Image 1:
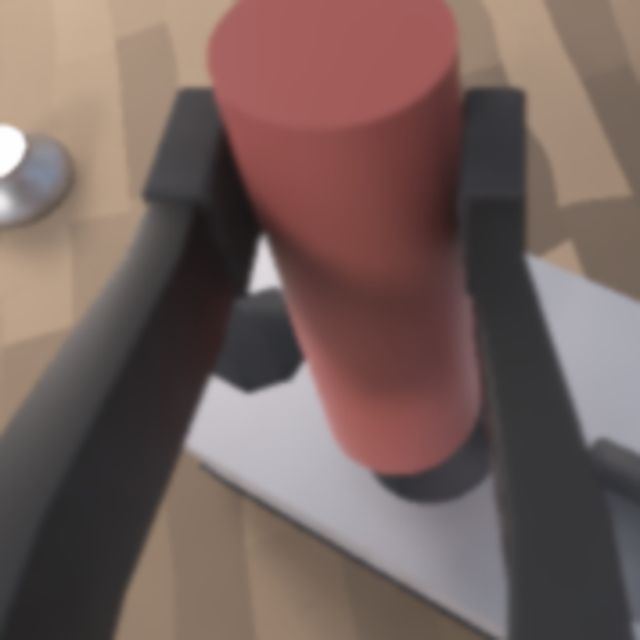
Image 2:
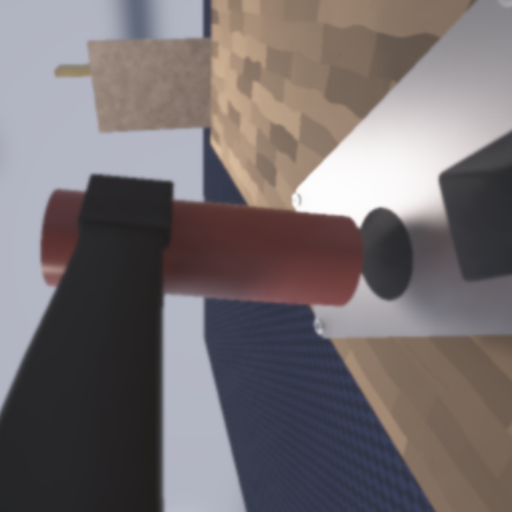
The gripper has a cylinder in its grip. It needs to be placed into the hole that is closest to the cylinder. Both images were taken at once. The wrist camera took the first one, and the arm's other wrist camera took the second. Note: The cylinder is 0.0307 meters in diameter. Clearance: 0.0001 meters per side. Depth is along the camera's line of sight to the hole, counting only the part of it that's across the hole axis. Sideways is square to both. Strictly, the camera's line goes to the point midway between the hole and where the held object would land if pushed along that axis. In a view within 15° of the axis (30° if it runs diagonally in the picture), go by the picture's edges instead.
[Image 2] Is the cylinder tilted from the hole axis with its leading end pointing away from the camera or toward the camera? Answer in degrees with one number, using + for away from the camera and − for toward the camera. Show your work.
If it were straight, the cylinder would be seen about 63° from end-on
It's seen about 66° from end-on
Its rear end leans 66 - 63 = 3° away from the camera, so its leading end points toward the camera
Answer: -3
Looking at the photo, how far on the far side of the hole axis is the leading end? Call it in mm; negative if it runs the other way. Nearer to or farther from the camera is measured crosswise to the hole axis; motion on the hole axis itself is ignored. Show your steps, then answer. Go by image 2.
Image 2: leading end at (340, 260), hole at (381, 253)
Image 1: leading end at (403, 400), hole at (433, 428)
Let g be the gap along the axis, d the offset away from image 2's camera, and s the offset downward in image 2
s ≈ 0.9 mm
In image 2 it looks 12.8 mm out along the axis: 0.85 g + 0.53 d = 12.8
In image 1 it looks 7.7 mm out along the axis: 0.33 g + 0.86 d - 0.39 s = 7.7
Solving: g = 12.1 mm, d = 4.7 mm
Answer: 4.7
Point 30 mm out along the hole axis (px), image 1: (408, 379)
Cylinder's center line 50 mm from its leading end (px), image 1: (374, 249)
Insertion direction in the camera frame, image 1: [0.08, 0.53, 0.85]
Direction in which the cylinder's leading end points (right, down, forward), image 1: [0.00, 0.66, 0.75]
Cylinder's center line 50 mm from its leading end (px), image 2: (191, 248)
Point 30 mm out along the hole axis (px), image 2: (294, 262)
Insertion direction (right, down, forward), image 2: [0.99, -0.09, 0.14]
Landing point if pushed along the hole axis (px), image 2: (374, 257)
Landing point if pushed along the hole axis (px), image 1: (413, 418)
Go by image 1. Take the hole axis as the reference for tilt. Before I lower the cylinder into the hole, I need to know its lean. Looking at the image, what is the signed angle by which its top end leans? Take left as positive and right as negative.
-8°
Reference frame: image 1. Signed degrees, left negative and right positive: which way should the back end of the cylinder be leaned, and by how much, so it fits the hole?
-8°
